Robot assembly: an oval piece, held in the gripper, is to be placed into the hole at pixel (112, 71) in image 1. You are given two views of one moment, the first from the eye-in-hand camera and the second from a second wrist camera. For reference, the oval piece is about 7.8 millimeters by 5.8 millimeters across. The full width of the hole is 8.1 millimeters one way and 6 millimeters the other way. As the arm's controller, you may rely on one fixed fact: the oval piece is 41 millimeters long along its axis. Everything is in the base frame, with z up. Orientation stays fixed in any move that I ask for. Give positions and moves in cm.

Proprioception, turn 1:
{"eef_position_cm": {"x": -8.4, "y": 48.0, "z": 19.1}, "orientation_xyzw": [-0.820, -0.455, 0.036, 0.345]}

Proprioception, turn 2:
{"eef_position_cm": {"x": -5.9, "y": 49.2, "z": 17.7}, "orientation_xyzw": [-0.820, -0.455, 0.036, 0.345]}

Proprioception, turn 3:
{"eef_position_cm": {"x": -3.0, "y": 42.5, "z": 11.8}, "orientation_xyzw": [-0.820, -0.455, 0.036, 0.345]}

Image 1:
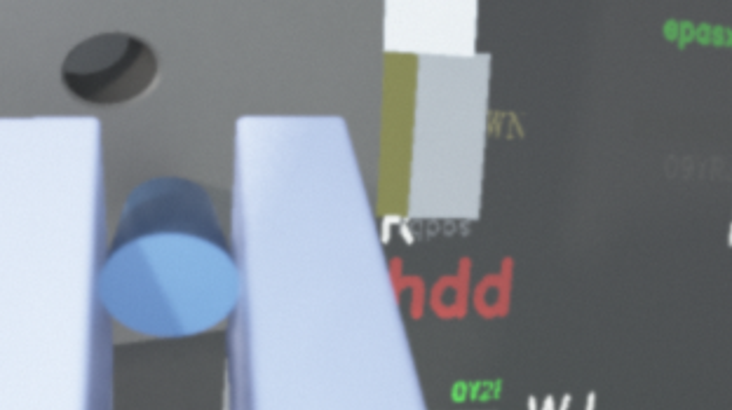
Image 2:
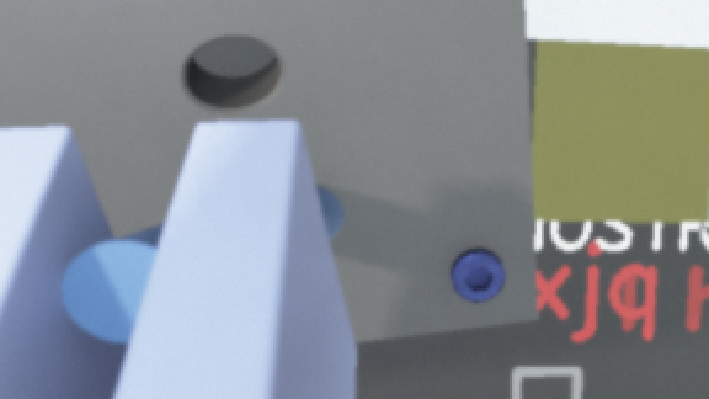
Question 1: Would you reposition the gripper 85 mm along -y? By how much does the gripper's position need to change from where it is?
{"x": 0.0, "y": -8.5, "z": 0.0}

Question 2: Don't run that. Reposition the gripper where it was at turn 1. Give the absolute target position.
{"x": -8.4, "y": 48.0, "z": 19.1}

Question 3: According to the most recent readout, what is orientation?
[-0.820, -0.455, 0.036, 0.345]
